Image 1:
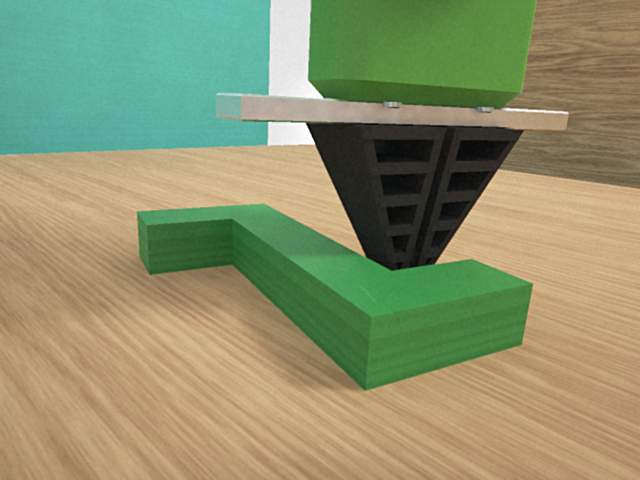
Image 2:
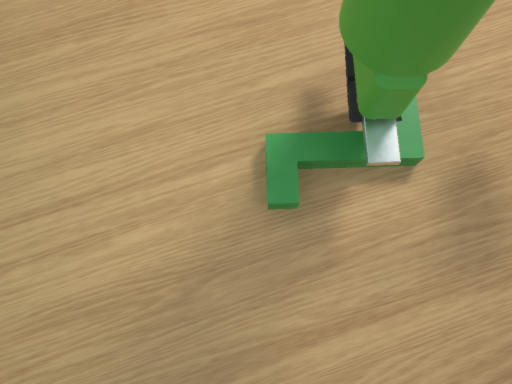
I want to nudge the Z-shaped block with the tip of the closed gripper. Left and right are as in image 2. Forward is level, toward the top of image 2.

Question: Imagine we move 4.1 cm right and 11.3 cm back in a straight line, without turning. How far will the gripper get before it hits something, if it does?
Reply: About 0.9 cm
